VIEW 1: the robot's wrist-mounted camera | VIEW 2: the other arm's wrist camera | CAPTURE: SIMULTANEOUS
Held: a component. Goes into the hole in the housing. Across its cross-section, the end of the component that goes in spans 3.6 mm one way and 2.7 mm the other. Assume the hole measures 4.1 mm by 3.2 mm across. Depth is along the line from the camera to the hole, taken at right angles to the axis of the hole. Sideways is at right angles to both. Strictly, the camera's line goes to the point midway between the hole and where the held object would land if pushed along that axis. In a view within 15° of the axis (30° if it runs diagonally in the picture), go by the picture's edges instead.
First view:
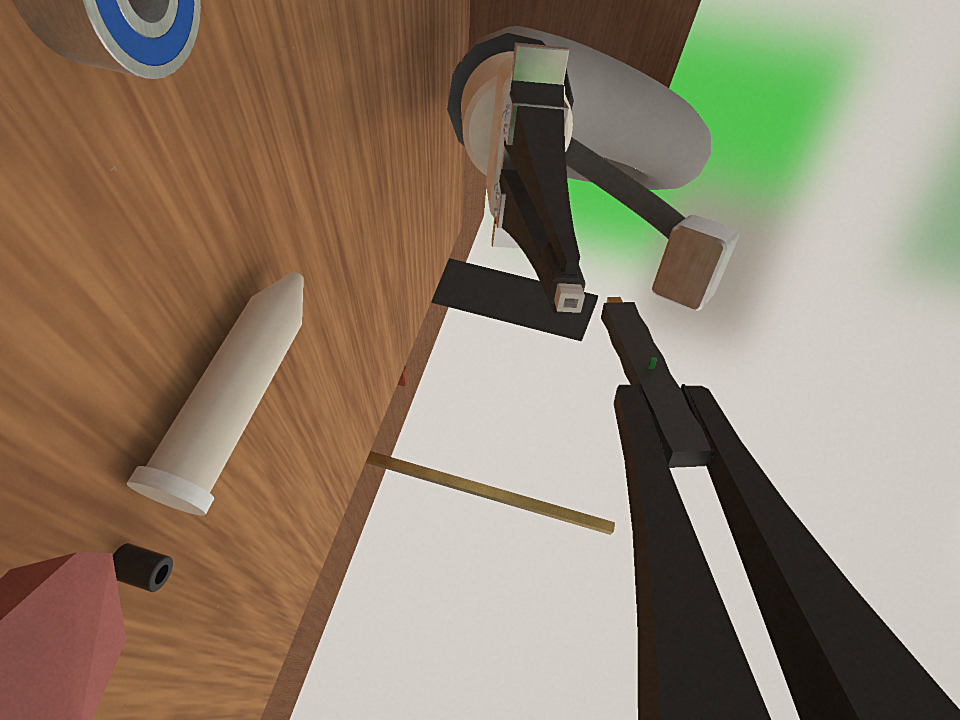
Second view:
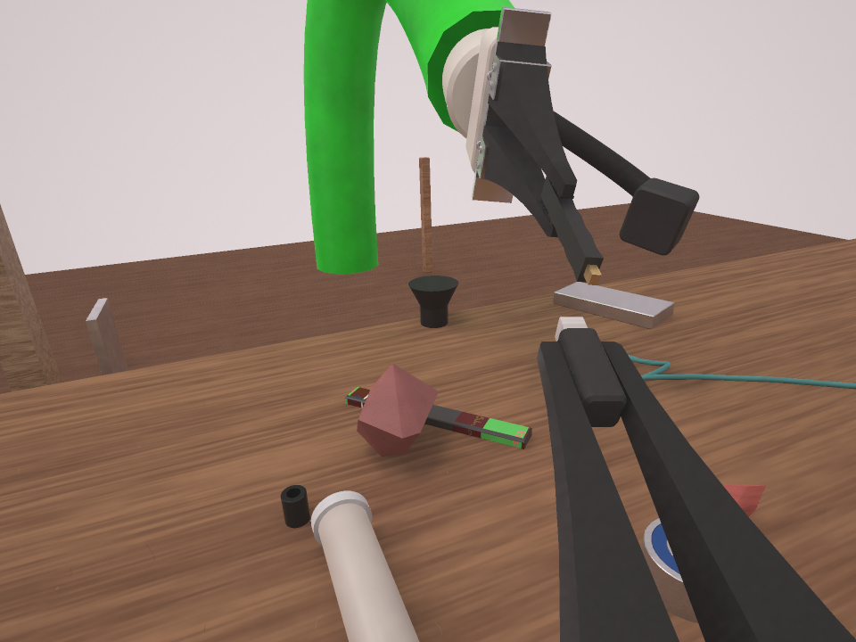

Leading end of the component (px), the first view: (612, 300)
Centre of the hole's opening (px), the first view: (570, 303)
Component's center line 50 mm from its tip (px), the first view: (676, 433)
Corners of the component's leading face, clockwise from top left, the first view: (607, 296), (620, 296), (618, 304), (605, 305)
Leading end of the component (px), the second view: (594, 280)
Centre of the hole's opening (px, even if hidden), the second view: (568, 327)
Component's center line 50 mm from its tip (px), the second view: (554, 194)
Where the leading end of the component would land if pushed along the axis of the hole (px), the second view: (606, 302)
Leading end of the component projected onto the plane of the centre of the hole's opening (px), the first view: (604, 281)
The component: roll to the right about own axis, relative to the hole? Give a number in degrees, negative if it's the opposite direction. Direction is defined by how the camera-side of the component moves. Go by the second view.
4.1
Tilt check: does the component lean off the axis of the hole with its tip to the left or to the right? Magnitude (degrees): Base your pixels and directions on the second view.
Left, 1.0°
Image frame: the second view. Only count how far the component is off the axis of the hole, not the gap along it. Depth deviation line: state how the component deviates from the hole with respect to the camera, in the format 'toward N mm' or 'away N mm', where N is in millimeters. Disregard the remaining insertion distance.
toward 3.2 mm
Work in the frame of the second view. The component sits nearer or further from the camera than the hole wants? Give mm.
Nearer, 3.2 mm.
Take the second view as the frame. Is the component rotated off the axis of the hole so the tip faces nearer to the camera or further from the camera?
Further
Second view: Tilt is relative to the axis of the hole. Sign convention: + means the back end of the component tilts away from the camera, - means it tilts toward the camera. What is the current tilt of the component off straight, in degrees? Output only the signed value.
-1.9
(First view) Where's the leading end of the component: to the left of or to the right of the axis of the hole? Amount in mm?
Right, 11.2 mm
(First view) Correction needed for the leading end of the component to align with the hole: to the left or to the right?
Left
